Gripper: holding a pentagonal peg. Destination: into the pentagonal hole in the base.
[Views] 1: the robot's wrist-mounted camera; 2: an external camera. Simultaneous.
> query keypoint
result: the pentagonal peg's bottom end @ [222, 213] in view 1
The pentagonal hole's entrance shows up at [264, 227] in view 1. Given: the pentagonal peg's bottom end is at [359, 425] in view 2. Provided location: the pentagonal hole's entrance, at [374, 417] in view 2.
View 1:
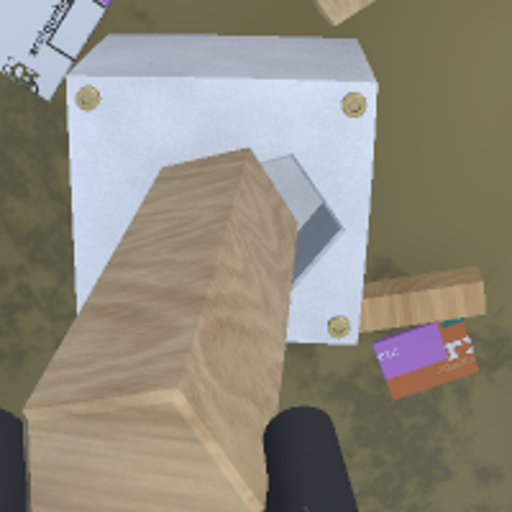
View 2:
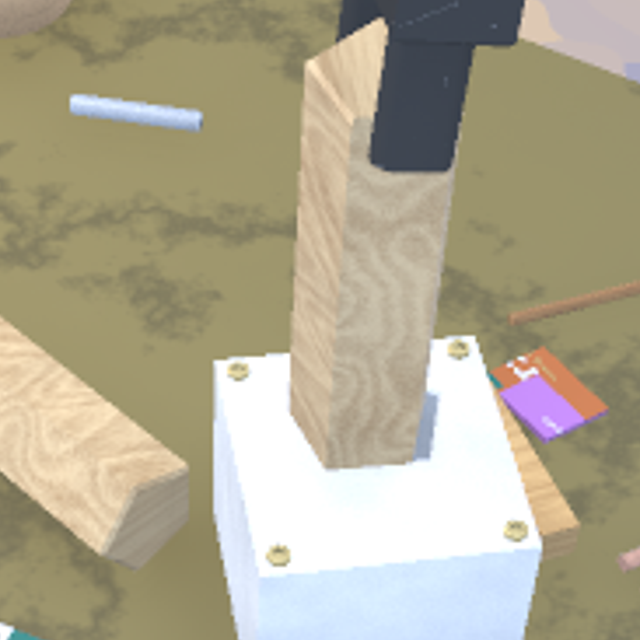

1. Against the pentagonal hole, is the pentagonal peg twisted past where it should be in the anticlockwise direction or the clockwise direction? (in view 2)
clockwise
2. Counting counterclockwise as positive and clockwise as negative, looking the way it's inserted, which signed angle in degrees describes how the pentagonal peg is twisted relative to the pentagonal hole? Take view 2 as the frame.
-2°
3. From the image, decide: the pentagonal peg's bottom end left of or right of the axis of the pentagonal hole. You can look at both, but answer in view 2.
left
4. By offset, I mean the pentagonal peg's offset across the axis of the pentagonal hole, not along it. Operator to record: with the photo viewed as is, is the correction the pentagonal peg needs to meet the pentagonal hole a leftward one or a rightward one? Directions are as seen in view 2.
Rightward
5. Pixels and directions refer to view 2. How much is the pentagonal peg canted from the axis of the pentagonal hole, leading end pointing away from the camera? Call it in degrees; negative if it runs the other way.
3
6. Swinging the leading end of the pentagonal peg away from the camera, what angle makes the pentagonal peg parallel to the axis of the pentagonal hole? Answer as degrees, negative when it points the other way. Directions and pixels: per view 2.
-3
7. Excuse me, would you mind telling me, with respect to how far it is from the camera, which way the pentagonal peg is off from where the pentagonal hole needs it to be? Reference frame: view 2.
Too near the camera
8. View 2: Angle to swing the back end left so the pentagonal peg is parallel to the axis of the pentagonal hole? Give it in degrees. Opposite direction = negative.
0
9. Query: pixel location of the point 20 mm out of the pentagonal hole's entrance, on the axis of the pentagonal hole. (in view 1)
[262, 259]
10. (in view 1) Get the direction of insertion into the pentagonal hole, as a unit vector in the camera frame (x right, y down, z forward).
[0.21, -0.38, 0.90]
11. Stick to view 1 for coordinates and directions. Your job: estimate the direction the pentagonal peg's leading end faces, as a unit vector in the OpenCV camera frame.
[0.25, -0.36, 0.90]
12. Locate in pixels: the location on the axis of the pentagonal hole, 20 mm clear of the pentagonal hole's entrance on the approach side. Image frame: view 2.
[380, 361]
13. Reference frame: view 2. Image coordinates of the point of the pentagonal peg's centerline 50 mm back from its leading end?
[372, 283]
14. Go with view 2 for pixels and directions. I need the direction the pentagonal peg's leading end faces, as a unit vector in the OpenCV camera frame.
[0.00, 0.57, 0.82]
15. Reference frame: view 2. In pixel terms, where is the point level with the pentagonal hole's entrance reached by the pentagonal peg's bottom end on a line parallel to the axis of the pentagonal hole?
[357, 448]
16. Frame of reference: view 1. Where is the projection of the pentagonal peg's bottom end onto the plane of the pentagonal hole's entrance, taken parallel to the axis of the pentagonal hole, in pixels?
[224, 201]
